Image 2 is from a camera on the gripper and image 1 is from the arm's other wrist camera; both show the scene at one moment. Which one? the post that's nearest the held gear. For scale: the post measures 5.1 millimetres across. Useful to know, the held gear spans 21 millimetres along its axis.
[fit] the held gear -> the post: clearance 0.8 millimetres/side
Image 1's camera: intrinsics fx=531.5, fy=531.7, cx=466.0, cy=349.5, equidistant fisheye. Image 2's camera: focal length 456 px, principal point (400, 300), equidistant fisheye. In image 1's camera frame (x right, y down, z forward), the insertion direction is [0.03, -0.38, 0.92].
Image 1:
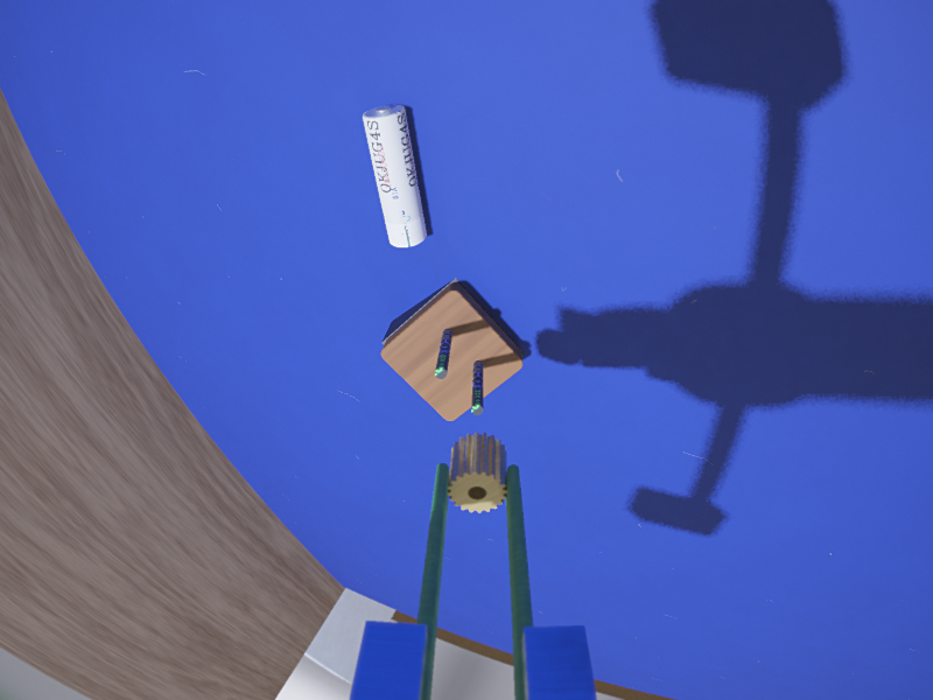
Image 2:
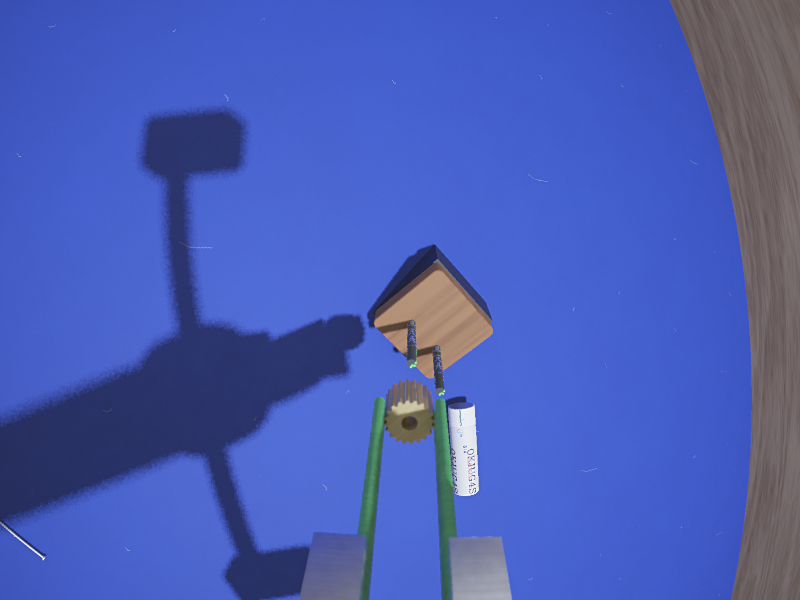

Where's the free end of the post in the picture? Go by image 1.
(477, 410)
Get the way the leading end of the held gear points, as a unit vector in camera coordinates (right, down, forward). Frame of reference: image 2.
[0.01, -0.25, 0.97]
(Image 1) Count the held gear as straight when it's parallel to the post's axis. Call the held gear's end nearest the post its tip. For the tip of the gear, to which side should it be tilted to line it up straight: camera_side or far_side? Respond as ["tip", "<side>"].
["tip", "far_side"]
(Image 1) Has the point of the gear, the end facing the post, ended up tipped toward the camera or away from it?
Toward the camera
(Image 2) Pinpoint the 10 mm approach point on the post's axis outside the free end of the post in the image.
(411, 374)
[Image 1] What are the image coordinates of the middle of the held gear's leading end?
(478, 453)
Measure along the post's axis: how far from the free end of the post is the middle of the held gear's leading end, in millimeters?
32.5 mm
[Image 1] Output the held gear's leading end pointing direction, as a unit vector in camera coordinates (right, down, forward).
[0.05, -0.51, 0.86]
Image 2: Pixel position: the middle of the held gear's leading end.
(408, 399)
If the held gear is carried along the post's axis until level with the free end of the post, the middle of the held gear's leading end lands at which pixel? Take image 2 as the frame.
(409, 362)
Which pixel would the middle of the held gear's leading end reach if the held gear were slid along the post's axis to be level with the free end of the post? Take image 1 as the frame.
(479, 411)
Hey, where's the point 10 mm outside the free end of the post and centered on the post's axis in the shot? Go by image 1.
(477, 421)
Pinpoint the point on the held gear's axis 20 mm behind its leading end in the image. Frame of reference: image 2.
(409, 421)
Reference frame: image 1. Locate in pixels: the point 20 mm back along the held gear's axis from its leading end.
(477, 490)
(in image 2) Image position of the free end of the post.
(411, 363)
